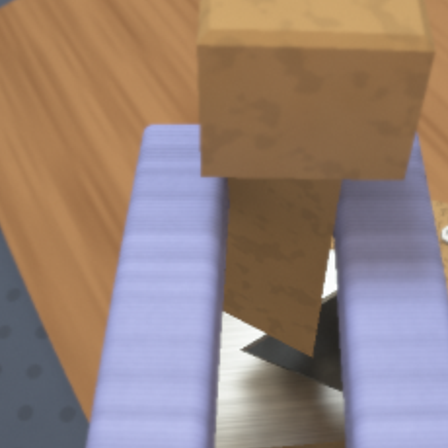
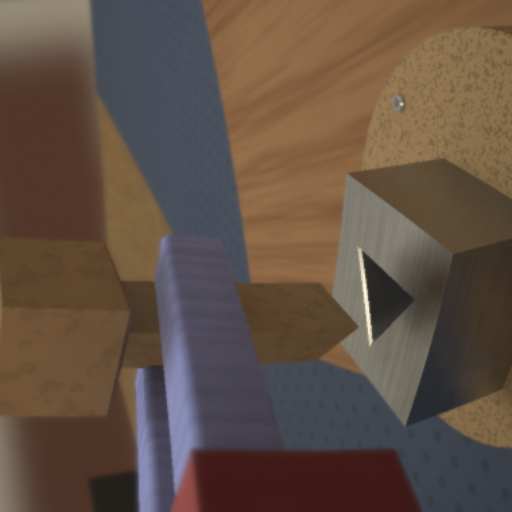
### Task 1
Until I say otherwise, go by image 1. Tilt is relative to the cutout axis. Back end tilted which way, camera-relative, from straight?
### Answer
Toward the camera.
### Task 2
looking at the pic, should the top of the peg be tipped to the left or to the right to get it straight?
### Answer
left
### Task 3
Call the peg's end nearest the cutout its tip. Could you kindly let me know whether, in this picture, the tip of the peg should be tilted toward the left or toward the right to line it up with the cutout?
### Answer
The tip should be tilted toward the right.
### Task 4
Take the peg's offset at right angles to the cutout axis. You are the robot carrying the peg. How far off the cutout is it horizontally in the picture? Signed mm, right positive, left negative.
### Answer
-4 mm
